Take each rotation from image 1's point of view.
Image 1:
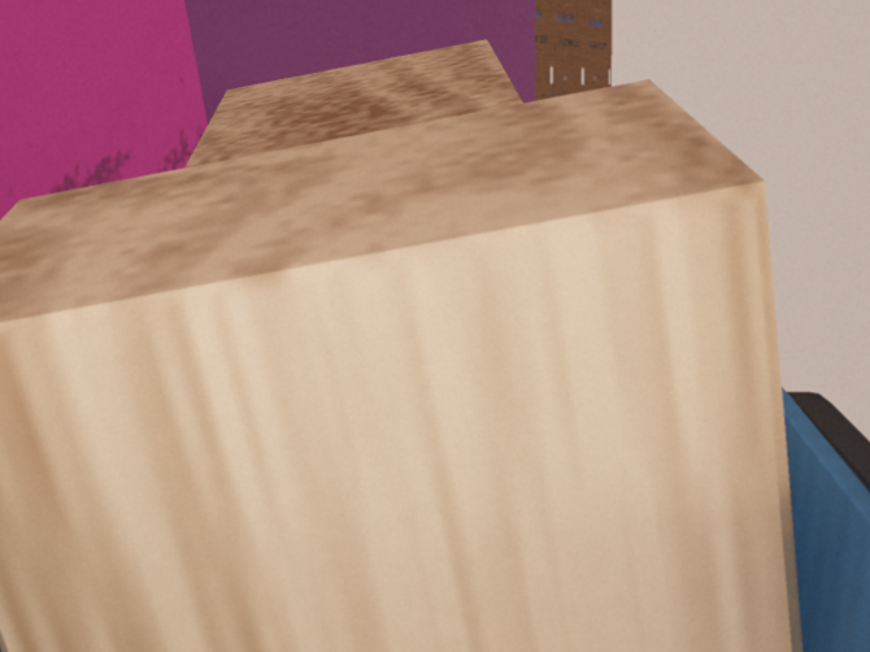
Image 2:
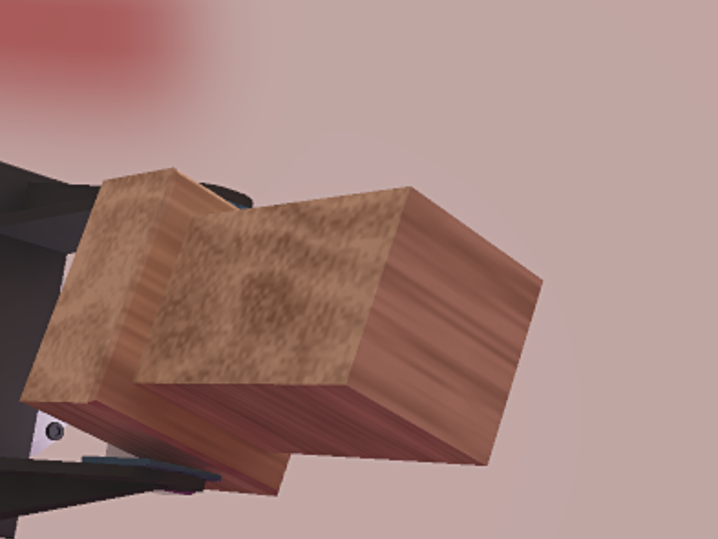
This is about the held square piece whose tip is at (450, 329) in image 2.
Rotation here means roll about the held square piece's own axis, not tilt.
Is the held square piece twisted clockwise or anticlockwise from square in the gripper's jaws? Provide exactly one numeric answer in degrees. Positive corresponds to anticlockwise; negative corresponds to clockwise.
+11
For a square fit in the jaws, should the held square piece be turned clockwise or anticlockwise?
Clockwise
